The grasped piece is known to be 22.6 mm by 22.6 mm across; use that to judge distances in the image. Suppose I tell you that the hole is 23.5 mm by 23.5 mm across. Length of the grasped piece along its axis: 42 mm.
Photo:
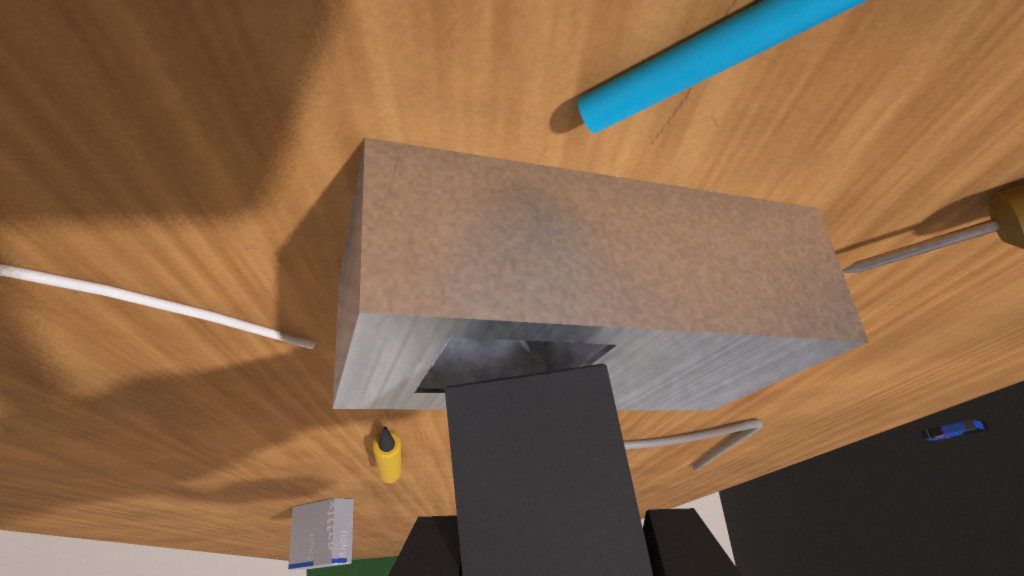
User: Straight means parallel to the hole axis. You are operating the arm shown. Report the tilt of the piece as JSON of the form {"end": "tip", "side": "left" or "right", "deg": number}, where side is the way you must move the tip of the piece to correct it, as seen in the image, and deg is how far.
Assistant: {"end": "tip", "side": "right", "deg": 3}

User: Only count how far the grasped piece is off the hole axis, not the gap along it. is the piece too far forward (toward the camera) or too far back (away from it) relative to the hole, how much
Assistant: too far back, 2.0 mm

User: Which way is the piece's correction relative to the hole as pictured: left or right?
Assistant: Left

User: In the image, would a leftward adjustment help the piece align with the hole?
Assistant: Yes

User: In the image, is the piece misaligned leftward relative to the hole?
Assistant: No
